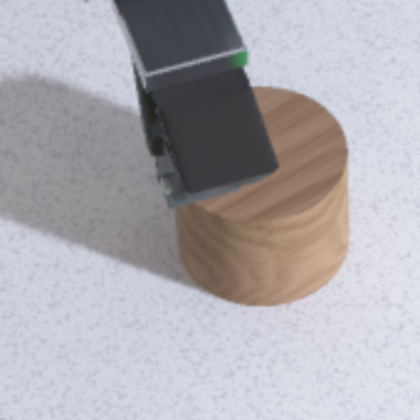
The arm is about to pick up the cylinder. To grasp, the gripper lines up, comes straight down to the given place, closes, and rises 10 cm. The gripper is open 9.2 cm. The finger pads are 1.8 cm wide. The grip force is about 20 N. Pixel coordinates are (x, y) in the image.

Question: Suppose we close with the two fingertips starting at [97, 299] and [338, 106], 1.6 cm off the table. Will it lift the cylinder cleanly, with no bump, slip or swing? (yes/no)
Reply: yes
